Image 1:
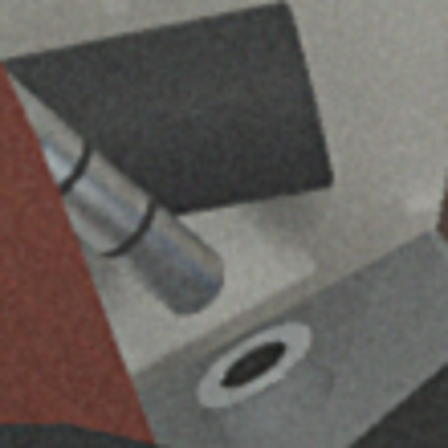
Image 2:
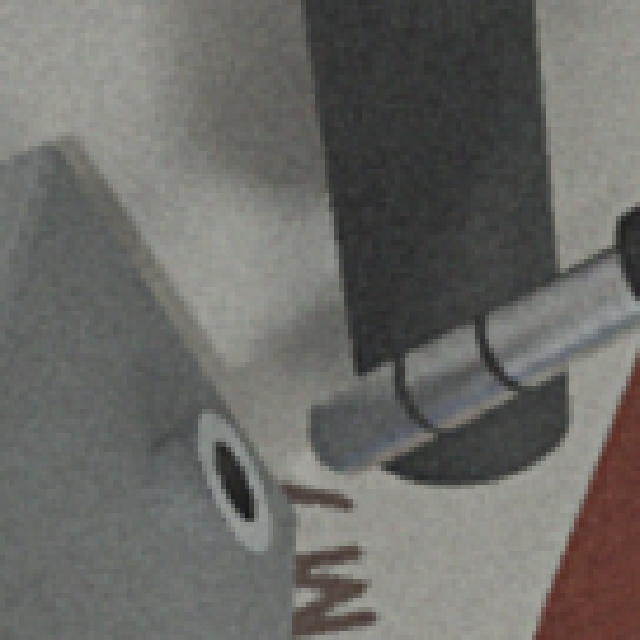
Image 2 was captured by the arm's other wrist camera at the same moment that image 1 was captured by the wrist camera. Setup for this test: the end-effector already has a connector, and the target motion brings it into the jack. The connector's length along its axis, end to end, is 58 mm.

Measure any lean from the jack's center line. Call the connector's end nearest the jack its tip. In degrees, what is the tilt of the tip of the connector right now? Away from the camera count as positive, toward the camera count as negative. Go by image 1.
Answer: +12.0°
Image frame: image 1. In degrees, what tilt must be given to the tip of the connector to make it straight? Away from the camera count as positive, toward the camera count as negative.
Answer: -12.0°
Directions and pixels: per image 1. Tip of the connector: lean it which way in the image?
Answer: Left
